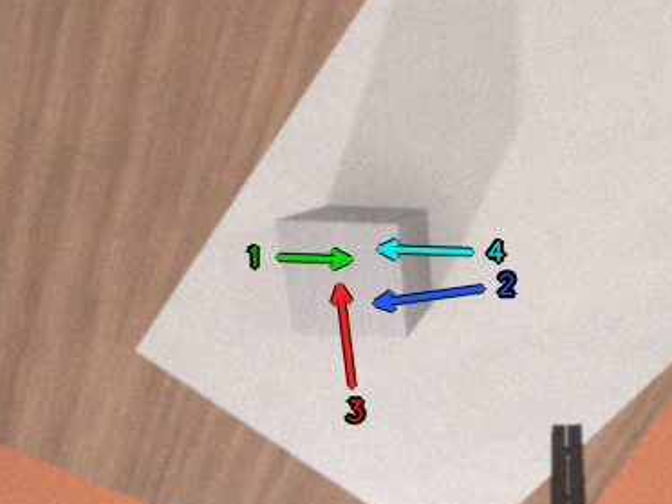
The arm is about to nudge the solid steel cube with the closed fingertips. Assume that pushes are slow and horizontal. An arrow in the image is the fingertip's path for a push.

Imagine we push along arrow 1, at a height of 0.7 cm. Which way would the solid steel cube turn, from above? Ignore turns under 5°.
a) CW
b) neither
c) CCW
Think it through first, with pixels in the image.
The push goes from [279, 257] to [348, 259].
In the image, it goes mostly right.
The center of mass is at [364, 268]. Projected to the push's height, it's at [376, 259].
The push's line passes through the center of mass.
Pushing right, through the center of mass, slides it with almost no turn.
Answer: b
